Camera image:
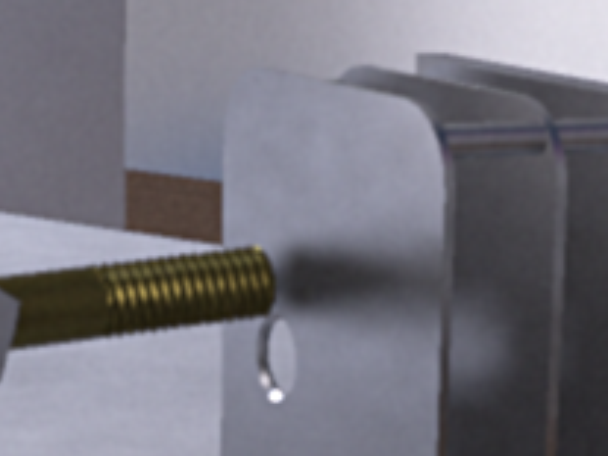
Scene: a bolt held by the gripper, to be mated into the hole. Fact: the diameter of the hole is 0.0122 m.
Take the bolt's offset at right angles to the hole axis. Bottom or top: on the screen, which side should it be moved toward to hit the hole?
bottom
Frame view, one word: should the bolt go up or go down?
down
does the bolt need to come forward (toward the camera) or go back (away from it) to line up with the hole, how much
back, 2.2 mm
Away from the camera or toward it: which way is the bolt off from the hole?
toward
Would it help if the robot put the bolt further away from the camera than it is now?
Yes
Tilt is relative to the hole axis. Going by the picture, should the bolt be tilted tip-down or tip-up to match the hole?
tip-down
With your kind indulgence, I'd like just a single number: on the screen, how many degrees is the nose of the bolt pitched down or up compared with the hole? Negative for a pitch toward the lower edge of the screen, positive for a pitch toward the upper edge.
+2.9°
